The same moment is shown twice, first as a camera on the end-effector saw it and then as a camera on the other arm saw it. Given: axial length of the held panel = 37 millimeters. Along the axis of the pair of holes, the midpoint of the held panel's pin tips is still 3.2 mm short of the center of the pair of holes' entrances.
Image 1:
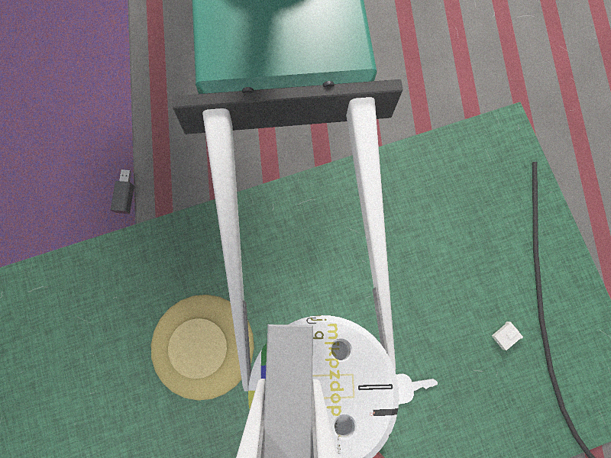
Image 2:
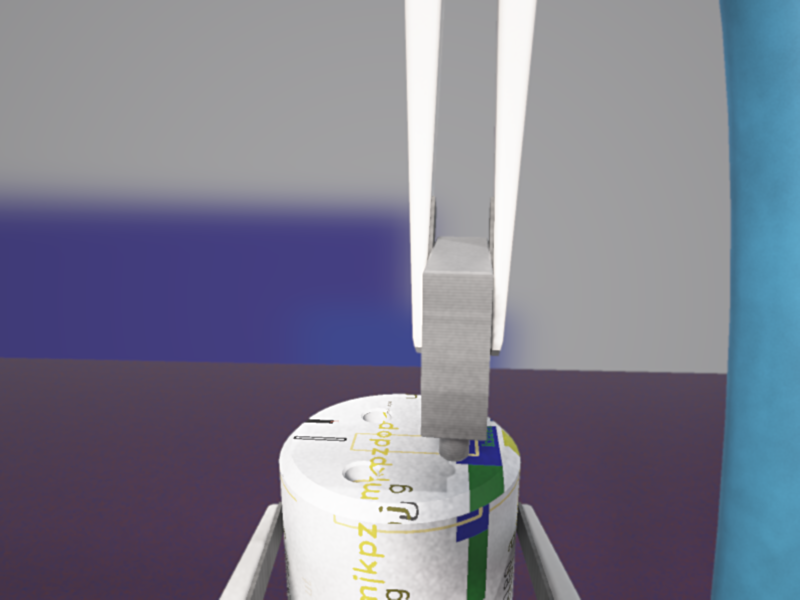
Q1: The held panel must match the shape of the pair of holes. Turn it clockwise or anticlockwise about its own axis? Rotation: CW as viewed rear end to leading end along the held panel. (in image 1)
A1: anticlockwise
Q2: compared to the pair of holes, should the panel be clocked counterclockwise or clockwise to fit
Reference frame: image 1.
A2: counterclockwise
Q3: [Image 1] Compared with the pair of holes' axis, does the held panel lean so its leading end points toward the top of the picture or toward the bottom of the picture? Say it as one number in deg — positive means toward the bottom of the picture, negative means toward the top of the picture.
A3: 0
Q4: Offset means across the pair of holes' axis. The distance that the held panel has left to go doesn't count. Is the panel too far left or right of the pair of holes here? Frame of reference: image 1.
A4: left
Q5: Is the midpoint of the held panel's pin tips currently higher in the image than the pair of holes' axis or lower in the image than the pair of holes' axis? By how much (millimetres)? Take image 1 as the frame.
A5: lower, 2.4 mm
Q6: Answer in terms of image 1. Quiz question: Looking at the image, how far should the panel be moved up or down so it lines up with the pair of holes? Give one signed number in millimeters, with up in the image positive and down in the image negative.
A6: +2.4 mm
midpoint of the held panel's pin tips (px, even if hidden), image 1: [288, 396]
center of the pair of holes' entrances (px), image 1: [342, 387]
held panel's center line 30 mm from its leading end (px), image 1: [288, 403]
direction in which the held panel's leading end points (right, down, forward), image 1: [-0.03, 0.30, 0.95]
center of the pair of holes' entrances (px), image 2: [370, 440]
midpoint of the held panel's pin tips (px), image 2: [455, 426]
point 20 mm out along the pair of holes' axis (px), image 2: [369, 351]
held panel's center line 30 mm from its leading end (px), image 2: [459, 287]
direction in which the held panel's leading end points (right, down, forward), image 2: [0.00, 0.97, 0.26]
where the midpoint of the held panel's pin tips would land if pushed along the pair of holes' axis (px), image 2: [455, 439]
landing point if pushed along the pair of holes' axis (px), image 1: [288, 395]
